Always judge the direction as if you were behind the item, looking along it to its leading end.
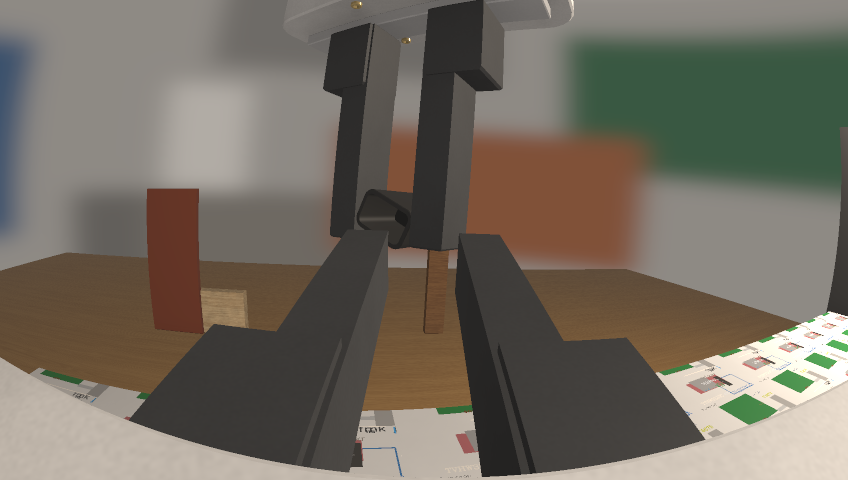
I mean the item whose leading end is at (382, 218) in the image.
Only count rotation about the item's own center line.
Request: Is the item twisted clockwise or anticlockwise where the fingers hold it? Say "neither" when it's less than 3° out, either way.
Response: anticlockwise
